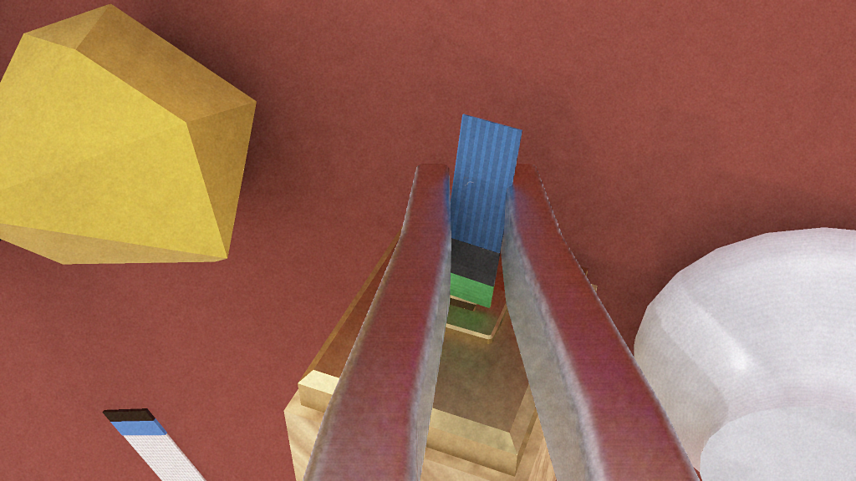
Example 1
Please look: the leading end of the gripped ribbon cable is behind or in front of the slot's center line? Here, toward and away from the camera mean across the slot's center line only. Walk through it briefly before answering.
Tip at (463, 298), slot at (445, 298)
Gap along the axis ≈ 1.1 mm
Pushed straight in, it lands at (463, 303)
Its miss has a component of 4.1 px toward the viewer
Scale that way ≈ 4.52 px/mm
Offset = 4.1 / 4.52 = 0.9 mm
So: in front
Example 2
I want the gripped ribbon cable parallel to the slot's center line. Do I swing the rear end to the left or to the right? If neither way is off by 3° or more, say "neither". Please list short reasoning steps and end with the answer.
Tip at (463, 298)
20 mm back along its center line: (482, 184)
If it were straight, that would be at (468, 195)
The difference has a component of 14.1 px to the right
At about 7.12 px/mm, that's 14.1 / 7.12 = 2.0 mm
Its rear end leans asin(2.0 / 20) = 6° that way, so its tip points to the left
So: left
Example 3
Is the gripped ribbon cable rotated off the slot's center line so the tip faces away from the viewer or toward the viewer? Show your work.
If it were straight, the gripped ribbon cable would be seen about 46° from end-on
It's seen about 55° from end-on
Its rear end leans 55 - 46 = 9° away from the viewer, so its tip points toward the viewer
So: toward
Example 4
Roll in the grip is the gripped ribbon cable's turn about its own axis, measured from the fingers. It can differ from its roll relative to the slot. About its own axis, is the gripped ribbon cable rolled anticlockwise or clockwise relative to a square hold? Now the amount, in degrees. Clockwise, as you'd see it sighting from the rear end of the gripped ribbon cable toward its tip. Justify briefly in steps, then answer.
Across its tip, its midline runs from (438, 289) to (489, 307)
Square in the fingers, that would run from (436, 295) to (491, 300)
So it's rolled about 24° clockwise
So: clockwise, 24°
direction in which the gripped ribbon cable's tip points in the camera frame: [-0.11, 0.84, 0.53]
